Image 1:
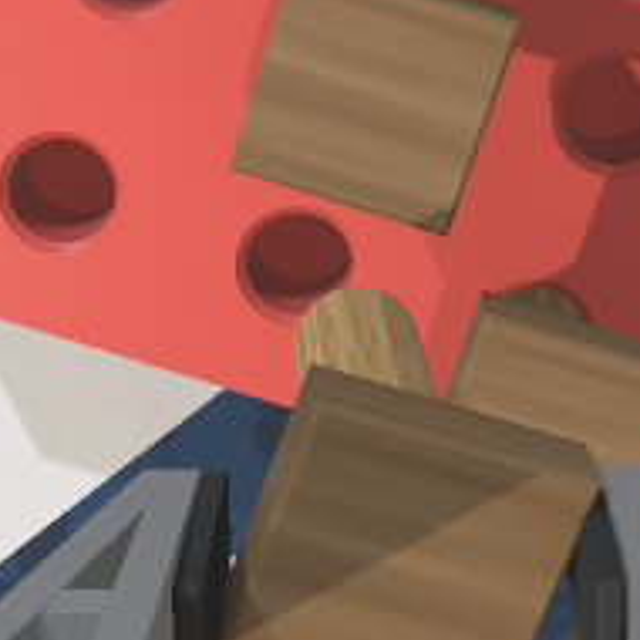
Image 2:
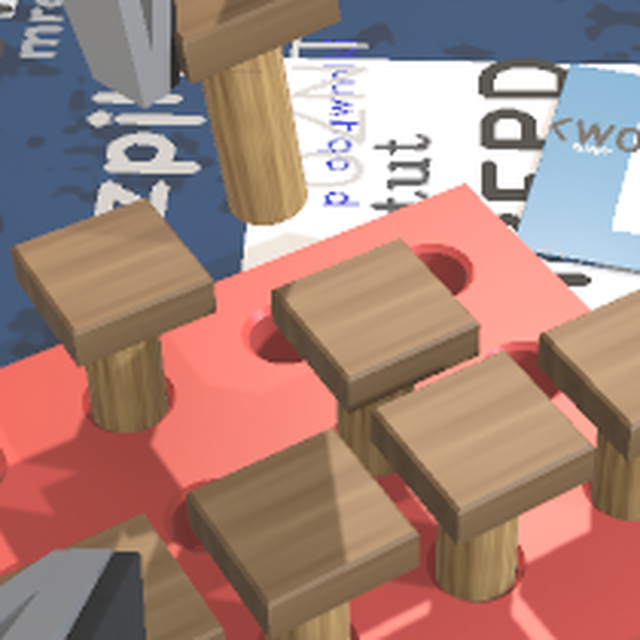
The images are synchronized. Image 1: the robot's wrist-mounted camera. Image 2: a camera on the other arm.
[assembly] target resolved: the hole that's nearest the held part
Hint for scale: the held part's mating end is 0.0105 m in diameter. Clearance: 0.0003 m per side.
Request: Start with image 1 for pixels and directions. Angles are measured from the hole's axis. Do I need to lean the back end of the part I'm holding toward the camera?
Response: Yes.
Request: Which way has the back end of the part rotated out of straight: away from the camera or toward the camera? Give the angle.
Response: Away from the camera, 2°
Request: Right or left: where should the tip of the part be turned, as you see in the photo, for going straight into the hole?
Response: right
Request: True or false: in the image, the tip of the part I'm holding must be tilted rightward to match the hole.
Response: True
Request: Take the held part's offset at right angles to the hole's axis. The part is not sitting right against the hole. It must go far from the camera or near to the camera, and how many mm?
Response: Far from the camera, by 4.7 mm.
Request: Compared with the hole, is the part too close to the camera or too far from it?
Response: Too close
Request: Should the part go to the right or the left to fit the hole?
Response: It should go to the left.
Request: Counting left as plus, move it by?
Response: 5.9 mm
